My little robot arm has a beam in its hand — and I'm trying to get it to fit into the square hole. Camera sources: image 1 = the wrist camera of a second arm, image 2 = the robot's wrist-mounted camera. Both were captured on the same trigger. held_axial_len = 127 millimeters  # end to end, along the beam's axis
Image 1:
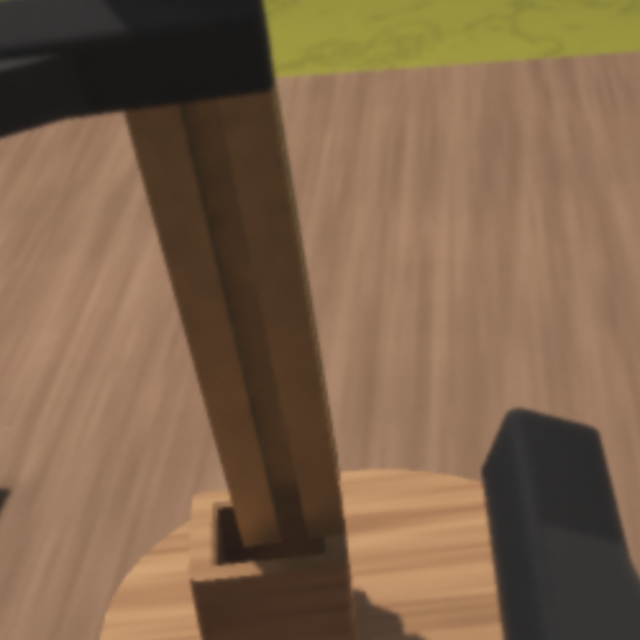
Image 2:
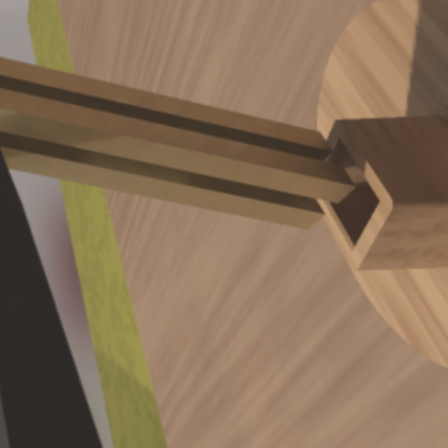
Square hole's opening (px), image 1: (267, 527)
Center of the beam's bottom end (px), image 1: (291, 498)
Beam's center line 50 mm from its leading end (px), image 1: (240, 261)
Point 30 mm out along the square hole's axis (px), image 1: (240, 349)
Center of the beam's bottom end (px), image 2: (314, 180)
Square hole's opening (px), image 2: (345, 194)
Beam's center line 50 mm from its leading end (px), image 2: (108, 135)
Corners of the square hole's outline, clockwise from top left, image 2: (339, 141), (377, 200), (351, 247), (318, 188)
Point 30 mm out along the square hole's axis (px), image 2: (200, 198)
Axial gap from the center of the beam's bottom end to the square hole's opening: 4.5 mm
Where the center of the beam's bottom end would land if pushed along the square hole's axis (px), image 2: (335, 179)
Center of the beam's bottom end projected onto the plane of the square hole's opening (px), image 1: (294, 523)

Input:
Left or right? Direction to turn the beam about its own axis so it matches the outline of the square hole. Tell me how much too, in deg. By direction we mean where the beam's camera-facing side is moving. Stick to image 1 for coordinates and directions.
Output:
0°

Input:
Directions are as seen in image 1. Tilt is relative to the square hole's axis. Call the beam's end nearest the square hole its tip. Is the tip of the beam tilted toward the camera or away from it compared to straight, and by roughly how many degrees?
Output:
Away from the camera, 21°

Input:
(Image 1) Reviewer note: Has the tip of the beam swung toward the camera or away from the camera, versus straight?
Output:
The tip has swung 21° away from the camera.

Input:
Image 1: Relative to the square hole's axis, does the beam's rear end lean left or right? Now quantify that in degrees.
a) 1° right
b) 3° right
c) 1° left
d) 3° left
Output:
d

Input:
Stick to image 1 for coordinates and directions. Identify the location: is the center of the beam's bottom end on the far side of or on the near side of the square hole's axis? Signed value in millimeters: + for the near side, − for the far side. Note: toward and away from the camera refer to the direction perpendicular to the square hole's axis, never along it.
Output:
-0.1

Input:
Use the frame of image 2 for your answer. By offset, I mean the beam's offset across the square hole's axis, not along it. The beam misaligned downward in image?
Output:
No

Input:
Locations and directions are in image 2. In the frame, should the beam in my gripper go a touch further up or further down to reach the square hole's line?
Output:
down
